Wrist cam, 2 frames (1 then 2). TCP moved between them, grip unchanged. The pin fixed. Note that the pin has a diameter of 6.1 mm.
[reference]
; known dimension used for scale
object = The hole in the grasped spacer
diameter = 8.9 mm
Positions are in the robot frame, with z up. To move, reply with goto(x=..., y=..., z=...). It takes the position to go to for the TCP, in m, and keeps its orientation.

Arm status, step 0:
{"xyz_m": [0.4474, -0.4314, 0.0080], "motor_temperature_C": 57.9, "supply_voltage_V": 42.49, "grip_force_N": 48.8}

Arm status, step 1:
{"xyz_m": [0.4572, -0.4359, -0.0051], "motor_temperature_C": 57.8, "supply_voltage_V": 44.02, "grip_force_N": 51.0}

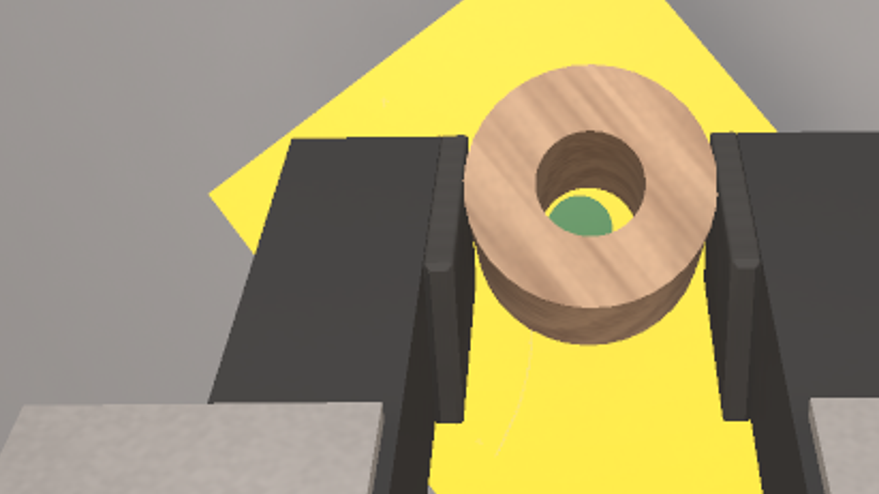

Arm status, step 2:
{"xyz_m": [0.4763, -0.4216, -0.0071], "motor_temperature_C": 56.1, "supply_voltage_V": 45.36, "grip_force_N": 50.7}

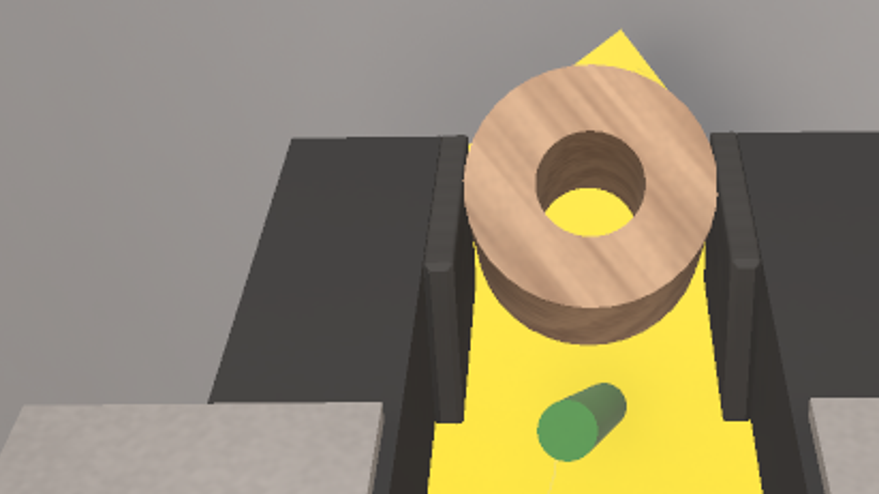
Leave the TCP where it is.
goto(x=0.4763, y=-0.4216, z=-0.0071)
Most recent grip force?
50.7 N
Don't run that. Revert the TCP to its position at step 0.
goto(x=0.4474, y=-0.4314, z=0.0080)
